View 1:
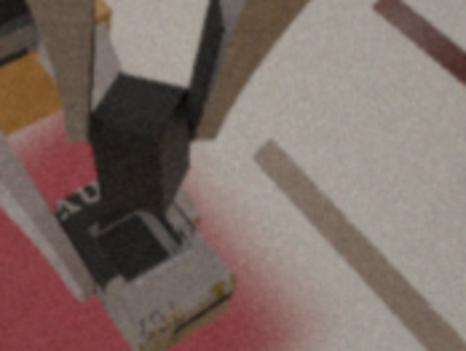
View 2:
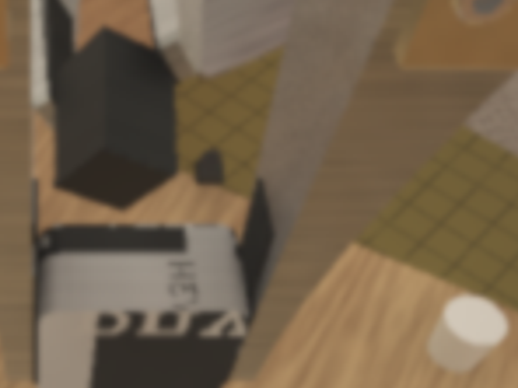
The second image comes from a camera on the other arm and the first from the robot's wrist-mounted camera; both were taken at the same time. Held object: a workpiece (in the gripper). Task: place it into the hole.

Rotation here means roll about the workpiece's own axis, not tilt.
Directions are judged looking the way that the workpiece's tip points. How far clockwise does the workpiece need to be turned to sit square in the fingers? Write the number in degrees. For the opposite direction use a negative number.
-28

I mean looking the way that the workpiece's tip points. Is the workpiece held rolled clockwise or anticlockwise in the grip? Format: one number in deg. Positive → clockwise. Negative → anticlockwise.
28
